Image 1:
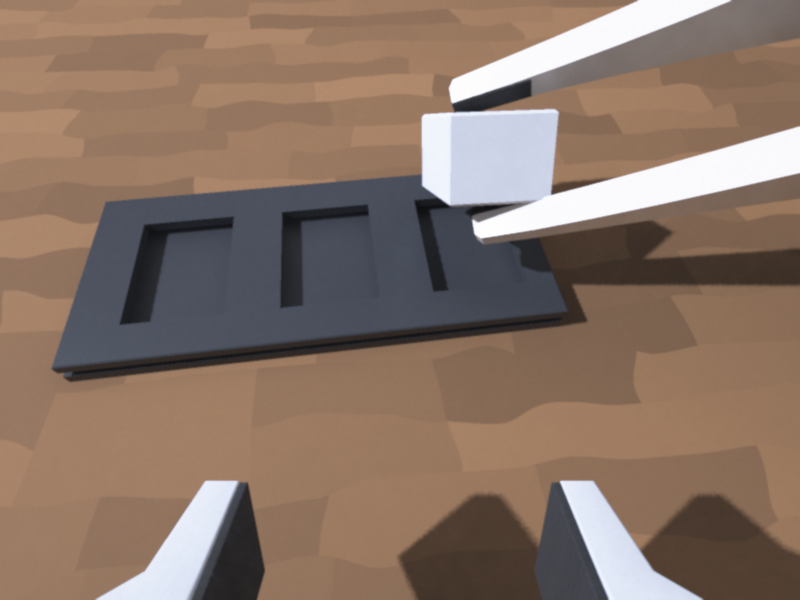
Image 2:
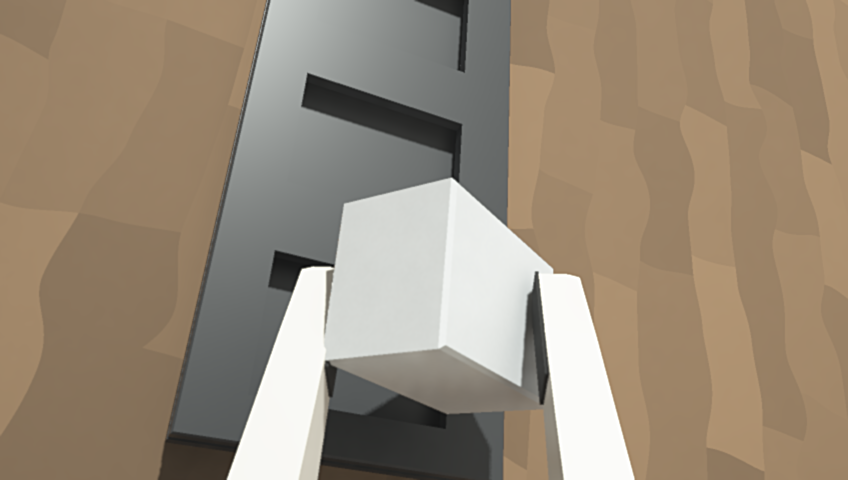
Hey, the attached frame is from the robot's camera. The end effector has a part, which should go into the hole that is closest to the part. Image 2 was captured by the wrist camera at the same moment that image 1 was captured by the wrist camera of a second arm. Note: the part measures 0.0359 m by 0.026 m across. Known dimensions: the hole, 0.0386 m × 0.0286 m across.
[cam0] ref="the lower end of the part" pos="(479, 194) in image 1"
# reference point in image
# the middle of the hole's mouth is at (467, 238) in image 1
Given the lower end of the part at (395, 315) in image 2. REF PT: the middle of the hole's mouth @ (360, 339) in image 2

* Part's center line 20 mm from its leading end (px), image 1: (481, 118)
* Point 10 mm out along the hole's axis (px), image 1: (471, 215)
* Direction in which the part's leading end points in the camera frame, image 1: [0.03, 0.92, 0.38]
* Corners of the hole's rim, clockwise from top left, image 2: (274, 249), (453, 293), (446, 429), (248, 394)
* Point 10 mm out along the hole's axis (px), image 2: (378, 323)
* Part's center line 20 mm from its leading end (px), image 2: (499, 302)
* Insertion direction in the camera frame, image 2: [-0.40, 0.40, 0.82]
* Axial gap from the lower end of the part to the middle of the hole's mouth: 18.1 mm
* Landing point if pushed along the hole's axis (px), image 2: (360, 345)
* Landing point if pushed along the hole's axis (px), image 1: (470, 237)
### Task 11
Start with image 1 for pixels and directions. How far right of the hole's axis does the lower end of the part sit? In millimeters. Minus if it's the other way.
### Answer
1.0
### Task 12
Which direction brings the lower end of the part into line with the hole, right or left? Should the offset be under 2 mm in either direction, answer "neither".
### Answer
neither
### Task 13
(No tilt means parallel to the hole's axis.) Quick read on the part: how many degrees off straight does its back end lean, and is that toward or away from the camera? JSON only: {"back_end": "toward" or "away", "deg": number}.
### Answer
{"back_end": "away", "deg": 33}
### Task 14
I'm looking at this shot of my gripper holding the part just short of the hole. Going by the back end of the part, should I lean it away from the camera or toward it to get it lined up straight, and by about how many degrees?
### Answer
Toward the camera, 33°
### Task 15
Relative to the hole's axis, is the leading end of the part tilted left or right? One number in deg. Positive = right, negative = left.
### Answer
9
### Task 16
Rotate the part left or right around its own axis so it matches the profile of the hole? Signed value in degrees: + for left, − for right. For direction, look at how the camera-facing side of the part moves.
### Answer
1
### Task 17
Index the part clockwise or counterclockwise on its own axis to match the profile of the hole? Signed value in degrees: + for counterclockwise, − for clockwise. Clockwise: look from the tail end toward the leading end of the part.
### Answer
-1
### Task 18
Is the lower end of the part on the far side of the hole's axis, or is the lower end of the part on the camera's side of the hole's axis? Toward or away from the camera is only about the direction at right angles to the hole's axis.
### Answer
Far side
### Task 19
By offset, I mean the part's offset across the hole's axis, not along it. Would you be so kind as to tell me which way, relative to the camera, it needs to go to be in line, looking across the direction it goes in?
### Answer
Toward the camera
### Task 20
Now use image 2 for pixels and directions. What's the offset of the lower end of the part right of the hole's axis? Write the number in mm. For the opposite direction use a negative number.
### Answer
0.2
